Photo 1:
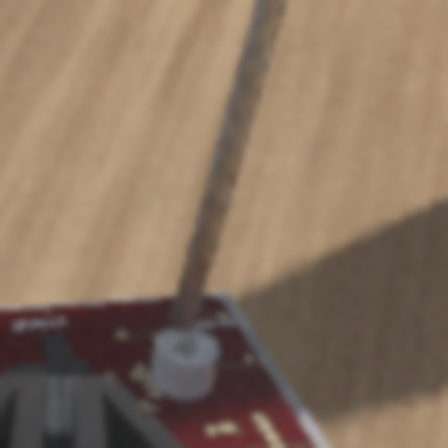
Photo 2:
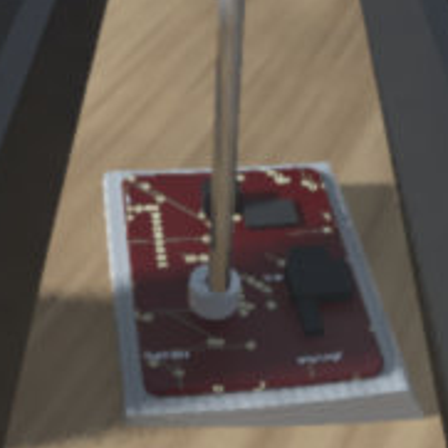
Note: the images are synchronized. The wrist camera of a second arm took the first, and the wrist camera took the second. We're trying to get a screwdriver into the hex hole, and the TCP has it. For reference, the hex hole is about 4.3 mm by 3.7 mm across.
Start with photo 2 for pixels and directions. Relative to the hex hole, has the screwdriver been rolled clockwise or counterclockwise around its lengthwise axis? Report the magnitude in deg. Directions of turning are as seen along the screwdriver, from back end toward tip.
Can't tell exactly from this view: somewhere between 38.0 deg clockwise and 2.0 deg clockwise. I'd look again from closer, or from another side.
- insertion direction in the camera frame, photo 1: [-0.15, 0.82, 0.55]
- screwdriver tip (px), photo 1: (180,324)
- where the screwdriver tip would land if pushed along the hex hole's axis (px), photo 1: (178,333)
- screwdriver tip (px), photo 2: (218,287)

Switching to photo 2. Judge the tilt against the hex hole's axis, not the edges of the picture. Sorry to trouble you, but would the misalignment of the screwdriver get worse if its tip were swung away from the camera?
No

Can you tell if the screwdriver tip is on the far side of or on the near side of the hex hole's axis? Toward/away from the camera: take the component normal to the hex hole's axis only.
near side

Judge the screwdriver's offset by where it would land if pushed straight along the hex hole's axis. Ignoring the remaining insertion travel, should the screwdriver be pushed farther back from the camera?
Yes.
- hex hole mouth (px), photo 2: (215,280)
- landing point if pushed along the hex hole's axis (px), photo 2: (218,293)
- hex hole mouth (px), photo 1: (187,346)
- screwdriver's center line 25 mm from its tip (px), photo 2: (223,173)
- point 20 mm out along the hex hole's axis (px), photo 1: (215,221)

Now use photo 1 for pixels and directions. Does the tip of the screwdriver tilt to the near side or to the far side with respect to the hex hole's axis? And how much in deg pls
4.6 deg to the far side

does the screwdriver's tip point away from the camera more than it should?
yes

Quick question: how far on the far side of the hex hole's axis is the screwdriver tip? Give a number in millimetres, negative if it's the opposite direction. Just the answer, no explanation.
2.6

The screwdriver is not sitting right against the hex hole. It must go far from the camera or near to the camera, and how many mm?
Near to the camera, by 2.6 mm.
